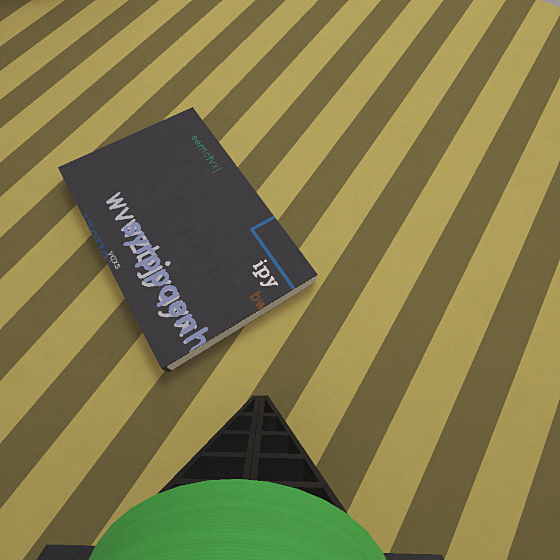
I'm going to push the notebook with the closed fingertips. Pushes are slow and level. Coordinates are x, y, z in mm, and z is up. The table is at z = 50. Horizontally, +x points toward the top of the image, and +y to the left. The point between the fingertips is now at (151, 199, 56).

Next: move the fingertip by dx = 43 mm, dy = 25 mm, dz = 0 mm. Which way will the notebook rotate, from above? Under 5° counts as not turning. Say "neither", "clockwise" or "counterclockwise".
neither
